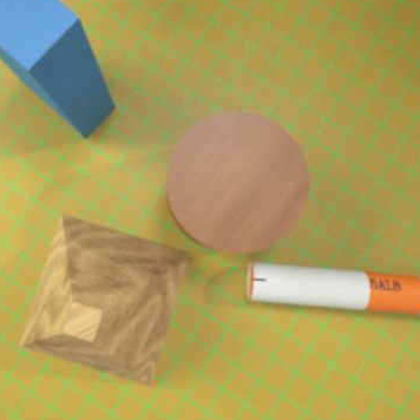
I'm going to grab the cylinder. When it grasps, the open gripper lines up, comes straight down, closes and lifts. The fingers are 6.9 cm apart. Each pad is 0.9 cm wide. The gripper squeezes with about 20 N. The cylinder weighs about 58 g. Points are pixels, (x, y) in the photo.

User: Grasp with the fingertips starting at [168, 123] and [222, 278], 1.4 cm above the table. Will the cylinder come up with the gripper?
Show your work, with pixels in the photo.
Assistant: Way in: clear.
The fingers overlap it by 3.6 cm from their tips.
Width at the pads: 4.8 cm
Once gripped, the pads press on it about 5° from head-on.
Weight: about 58 g
Center of mass: [228, 188], 1.3 cm horizontally from the middle of where it's gripped
The pads can hold that.
Answer: Yes.
